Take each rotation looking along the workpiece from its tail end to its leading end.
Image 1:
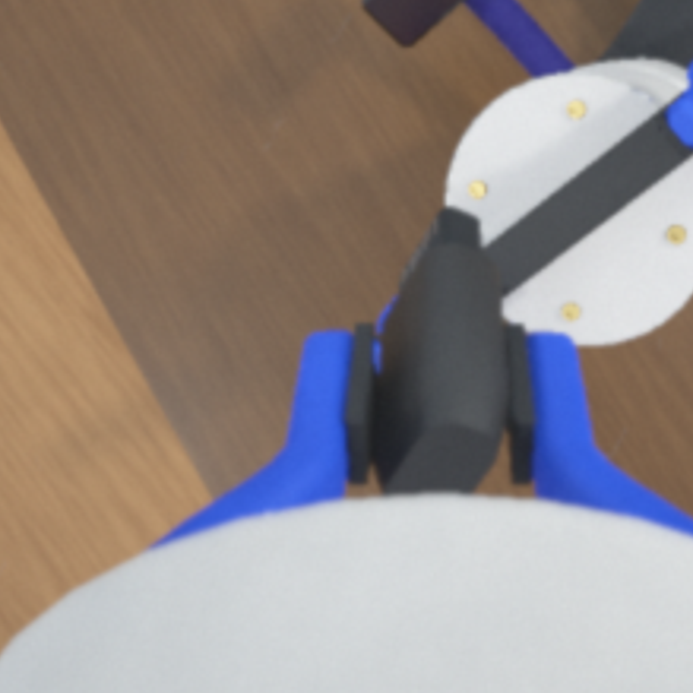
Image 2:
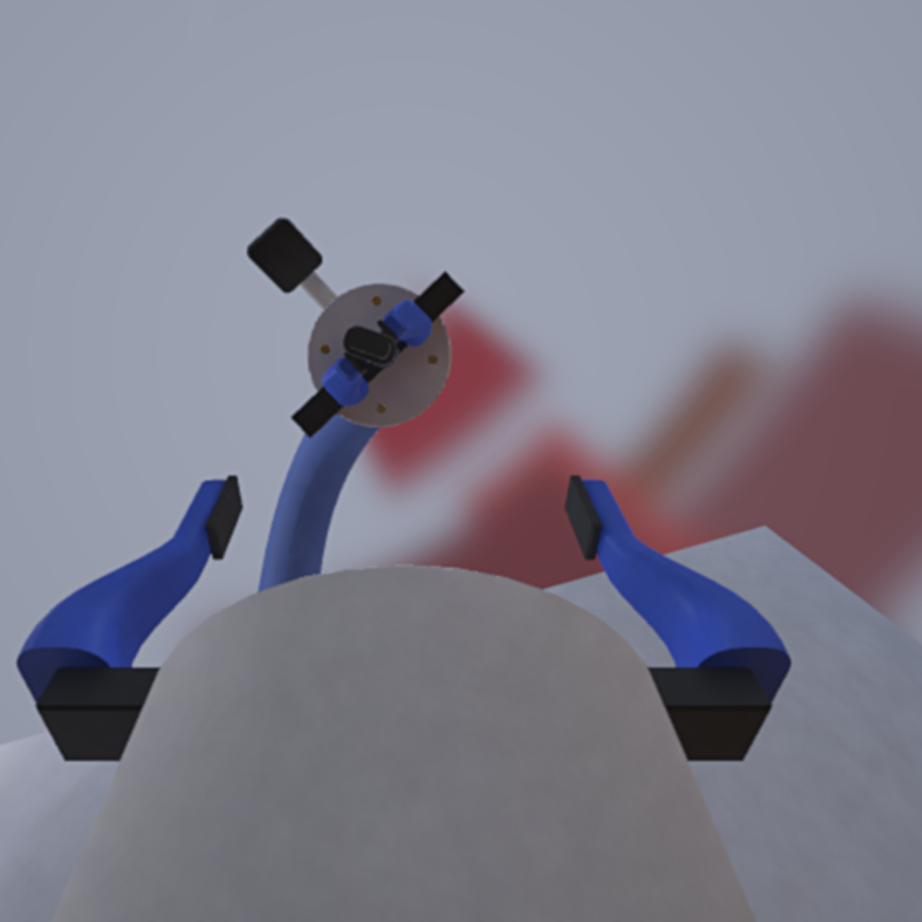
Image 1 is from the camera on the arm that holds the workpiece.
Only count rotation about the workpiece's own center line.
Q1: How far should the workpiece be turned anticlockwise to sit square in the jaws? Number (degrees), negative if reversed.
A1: 27
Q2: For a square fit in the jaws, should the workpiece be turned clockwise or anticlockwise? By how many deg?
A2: anticlockwise, 27°
